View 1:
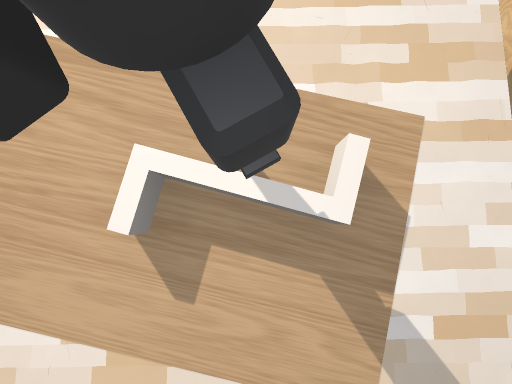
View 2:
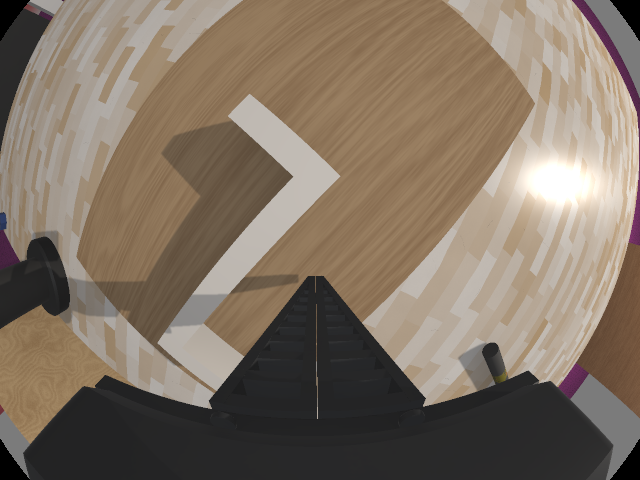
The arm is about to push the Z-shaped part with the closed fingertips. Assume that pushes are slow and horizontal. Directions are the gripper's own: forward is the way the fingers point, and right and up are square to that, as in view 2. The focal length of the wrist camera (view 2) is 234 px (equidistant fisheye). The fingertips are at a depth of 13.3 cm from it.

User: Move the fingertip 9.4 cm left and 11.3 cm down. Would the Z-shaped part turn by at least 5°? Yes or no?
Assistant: Yes

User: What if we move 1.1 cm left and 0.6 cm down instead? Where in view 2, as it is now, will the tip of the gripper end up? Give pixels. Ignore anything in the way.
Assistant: [297, 289]

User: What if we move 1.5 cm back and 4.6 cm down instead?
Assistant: [316, 359]
